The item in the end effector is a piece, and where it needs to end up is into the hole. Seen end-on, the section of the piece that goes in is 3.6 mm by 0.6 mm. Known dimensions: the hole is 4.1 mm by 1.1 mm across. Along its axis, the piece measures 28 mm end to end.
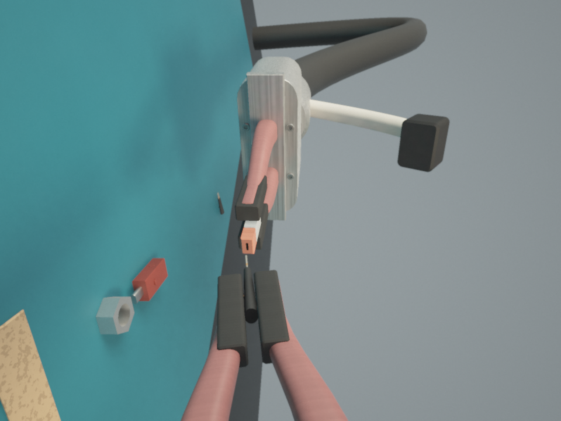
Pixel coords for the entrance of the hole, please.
(247, 246)
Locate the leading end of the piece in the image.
(246, 258)
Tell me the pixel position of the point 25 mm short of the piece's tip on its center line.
(250, 308)
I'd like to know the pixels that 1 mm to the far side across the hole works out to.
1.8
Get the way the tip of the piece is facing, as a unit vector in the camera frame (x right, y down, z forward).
[-0.14, -0.55, 0.82]
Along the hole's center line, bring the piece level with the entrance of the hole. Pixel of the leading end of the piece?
(251, 236)
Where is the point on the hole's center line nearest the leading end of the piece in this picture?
(241, 269)
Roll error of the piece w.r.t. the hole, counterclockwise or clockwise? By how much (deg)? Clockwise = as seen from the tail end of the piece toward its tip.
Hard to tell from this view: somewhere between 11.0° clockwise and 25.0° counterclockwise. A closer look or another angle would help.
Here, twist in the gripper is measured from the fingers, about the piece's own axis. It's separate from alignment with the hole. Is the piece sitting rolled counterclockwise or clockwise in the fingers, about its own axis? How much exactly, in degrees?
Unclear from this view: probably between 11.0° clockwise and 25.0° counterclockwise. A closer look or another angle would help.
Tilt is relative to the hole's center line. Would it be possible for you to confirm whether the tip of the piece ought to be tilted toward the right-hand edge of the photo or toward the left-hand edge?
It ought to be tilted toward the right-hand edge.
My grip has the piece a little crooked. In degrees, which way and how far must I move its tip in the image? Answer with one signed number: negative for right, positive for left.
-12.4°
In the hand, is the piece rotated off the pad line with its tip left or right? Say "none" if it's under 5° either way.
none
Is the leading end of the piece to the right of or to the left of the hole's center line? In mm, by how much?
right, 0.8 mm
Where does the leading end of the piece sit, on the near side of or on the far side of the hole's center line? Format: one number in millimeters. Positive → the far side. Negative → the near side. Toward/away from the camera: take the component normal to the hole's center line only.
-5.8
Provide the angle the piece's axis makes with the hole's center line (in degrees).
12.7°
